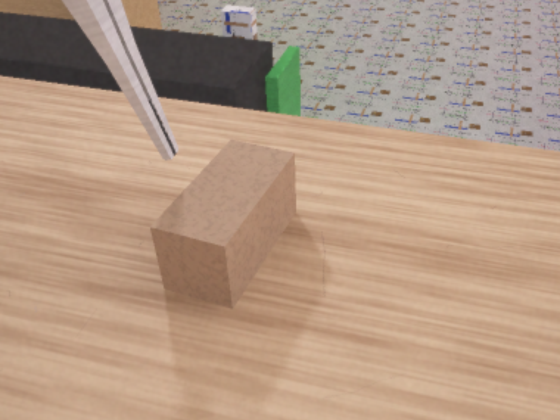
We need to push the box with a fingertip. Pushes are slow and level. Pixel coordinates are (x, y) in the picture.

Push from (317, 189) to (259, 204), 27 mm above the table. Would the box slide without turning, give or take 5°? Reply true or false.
false
